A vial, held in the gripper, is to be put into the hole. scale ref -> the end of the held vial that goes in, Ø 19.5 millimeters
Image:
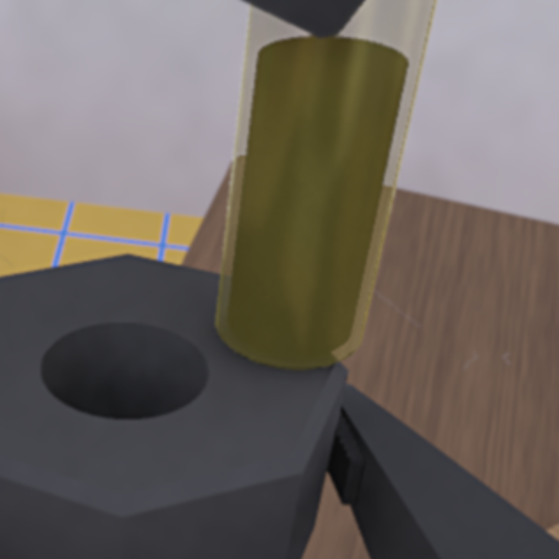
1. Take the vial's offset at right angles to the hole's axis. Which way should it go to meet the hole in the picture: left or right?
Left

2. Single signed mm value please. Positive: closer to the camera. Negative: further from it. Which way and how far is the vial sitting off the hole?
-11
